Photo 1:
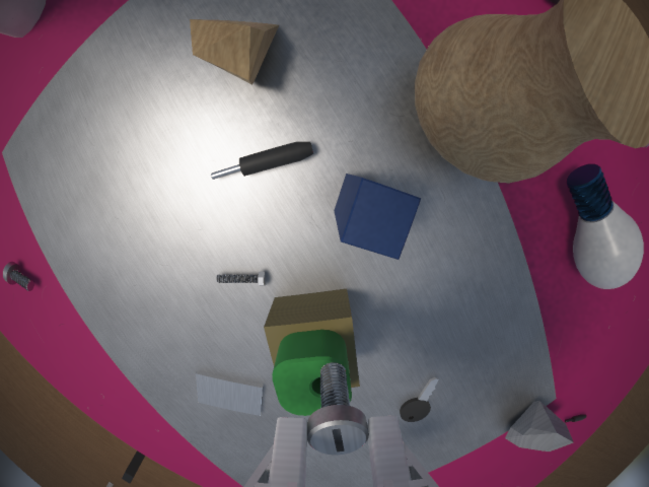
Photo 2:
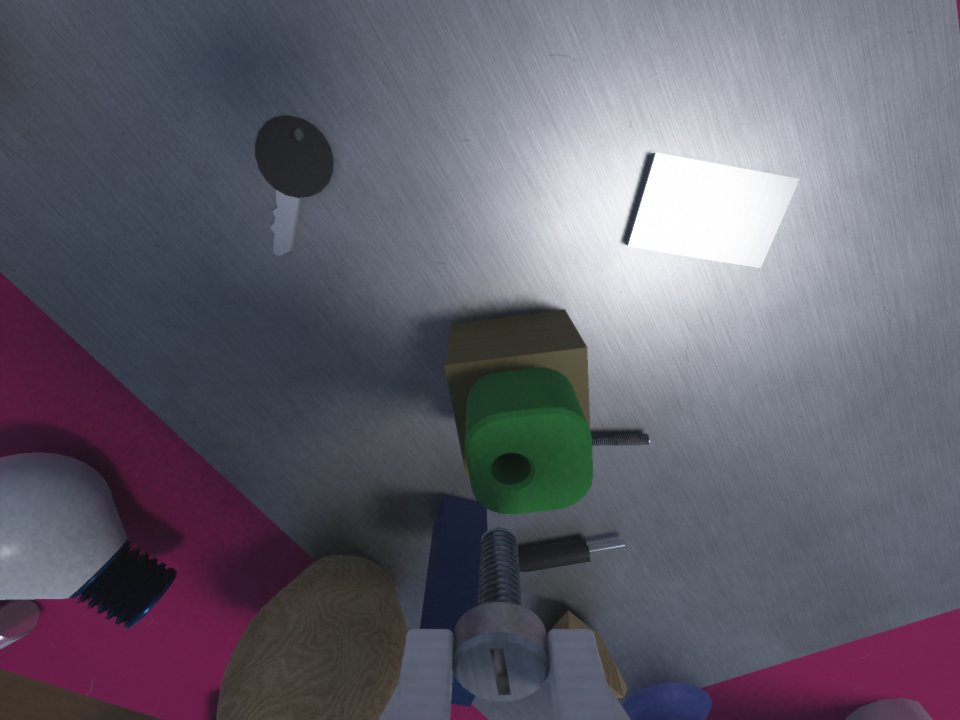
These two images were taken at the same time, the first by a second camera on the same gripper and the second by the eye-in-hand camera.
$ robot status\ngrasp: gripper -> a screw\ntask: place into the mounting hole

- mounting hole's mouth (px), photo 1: (324, 387)
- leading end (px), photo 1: (332, 371)
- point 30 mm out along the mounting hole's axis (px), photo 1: (324, 438)
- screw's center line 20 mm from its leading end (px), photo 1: (335, 409)
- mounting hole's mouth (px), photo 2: (511, 471)
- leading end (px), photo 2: (498, 541)
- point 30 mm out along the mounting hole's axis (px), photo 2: (520, 569)
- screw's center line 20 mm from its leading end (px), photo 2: (499, 609)
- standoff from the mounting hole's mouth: 9 mm
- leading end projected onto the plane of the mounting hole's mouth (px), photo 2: (497, 516)
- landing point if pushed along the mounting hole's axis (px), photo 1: (332, 358)
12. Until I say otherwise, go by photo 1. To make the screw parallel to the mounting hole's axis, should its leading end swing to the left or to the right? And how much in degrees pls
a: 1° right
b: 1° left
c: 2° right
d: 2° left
c
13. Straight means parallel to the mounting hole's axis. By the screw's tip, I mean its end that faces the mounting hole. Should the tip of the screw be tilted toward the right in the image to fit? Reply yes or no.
yes
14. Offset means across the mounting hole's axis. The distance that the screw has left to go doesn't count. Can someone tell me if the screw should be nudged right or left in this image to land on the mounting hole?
It should be nudged left.
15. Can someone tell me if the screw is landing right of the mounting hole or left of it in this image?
It's landing right of it.
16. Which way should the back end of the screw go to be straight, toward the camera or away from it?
Toward the camera, by 5°.
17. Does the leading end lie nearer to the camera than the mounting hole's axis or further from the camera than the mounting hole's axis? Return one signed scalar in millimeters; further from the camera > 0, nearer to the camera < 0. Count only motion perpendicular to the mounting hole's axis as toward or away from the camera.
-16
